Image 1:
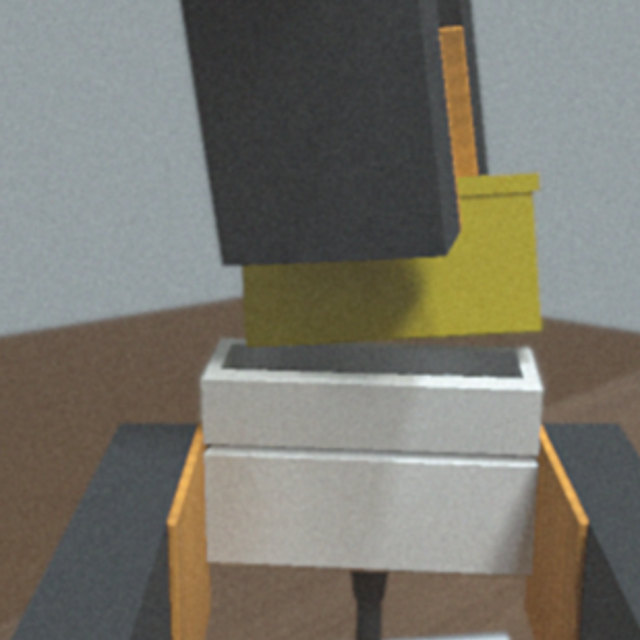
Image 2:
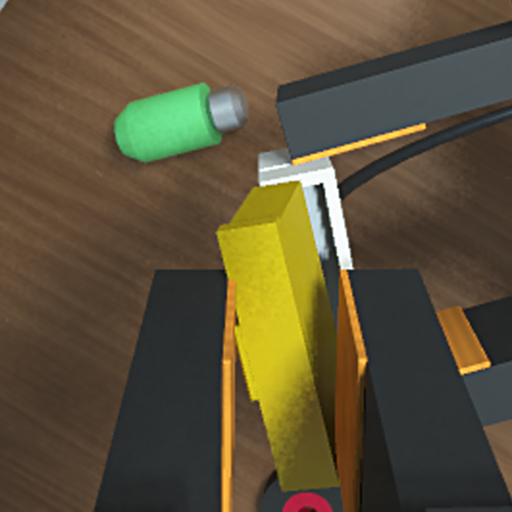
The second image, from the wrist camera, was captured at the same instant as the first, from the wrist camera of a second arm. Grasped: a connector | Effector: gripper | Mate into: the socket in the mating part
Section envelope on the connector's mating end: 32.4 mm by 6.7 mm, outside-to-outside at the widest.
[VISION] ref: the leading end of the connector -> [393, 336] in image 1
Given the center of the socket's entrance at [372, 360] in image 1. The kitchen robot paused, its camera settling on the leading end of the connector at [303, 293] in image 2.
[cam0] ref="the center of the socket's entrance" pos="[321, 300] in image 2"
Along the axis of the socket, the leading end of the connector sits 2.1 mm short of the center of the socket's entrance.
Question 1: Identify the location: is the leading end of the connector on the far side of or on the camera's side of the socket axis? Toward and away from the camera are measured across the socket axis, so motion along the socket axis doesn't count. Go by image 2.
Camera's side

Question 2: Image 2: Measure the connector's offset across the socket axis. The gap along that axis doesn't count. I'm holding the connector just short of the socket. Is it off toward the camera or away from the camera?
It's off toward the camera.

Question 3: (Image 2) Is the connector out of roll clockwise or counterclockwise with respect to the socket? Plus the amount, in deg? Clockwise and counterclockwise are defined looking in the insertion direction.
1.5 degrees counterclockwise

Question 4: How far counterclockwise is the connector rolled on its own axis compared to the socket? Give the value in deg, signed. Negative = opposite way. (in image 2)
1.5

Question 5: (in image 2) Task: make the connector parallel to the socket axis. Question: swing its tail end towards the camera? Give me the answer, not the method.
Yes

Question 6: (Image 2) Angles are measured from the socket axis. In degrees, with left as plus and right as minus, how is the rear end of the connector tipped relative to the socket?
+14.2°

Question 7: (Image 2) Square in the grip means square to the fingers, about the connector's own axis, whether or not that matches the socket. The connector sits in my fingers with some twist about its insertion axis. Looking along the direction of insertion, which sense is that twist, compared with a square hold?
Counterclockwise

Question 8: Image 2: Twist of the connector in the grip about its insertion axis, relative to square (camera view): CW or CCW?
CCW
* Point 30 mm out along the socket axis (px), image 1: [375, 93]
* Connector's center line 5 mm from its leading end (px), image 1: [390, 291]
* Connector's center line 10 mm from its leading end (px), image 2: [290, 329]
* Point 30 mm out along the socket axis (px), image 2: [343, 399]
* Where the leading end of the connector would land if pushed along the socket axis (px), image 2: [303, 288]
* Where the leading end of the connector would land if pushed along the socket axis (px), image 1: [392, 353]

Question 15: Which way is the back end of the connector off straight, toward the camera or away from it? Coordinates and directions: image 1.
Away from the camera, by 14.4°.

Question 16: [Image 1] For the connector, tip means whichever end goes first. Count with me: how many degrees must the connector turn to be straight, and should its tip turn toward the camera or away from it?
14.4 degrees, away from the camera.

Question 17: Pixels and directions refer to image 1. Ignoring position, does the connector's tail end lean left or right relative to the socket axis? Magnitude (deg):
4.3 degrees left

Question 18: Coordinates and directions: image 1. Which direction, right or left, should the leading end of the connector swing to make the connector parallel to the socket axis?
Left
